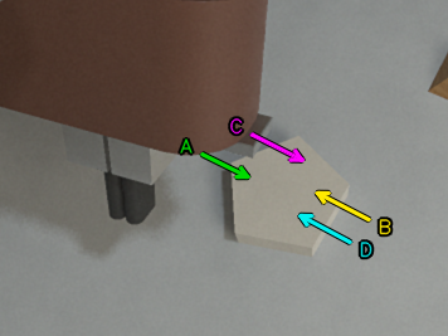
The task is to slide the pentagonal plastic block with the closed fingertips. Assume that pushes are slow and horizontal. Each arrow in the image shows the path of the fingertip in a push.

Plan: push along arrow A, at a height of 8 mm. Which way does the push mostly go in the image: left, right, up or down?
right

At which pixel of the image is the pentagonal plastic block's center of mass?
(286, 196)

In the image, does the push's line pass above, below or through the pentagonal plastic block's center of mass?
Through it

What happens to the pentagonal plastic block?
It slides along with almost no turn.
